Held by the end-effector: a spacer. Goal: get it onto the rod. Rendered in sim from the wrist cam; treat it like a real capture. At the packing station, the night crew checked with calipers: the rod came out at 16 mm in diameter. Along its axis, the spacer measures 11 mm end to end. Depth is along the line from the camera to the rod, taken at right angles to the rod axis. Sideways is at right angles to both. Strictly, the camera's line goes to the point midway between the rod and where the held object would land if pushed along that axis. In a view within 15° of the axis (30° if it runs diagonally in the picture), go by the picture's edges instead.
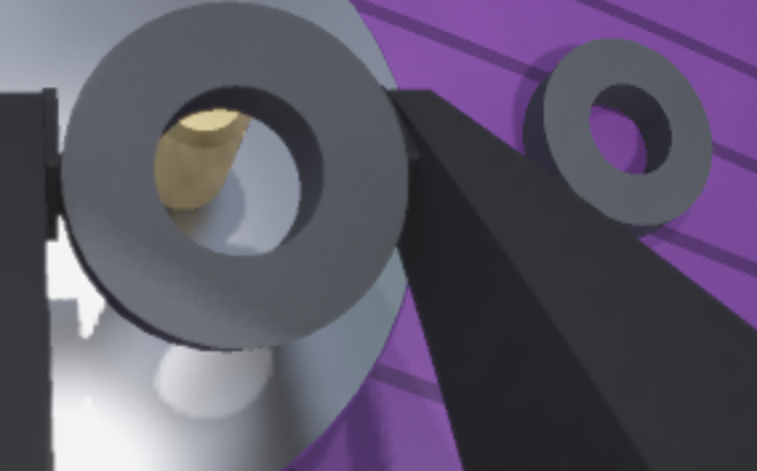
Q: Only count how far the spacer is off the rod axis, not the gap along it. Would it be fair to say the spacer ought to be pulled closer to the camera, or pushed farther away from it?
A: pushed
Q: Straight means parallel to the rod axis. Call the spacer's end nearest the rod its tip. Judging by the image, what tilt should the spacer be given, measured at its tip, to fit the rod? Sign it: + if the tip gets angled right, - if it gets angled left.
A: 5°
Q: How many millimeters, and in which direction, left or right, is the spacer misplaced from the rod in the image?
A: 6.5 mm, right
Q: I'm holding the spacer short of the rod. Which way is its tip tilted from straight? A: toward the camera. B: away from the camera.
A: B
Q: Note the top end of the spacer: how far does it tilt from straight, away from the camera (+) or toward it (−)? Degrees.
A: -6°
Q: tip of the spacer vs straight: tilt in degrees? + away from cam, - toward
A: +6°
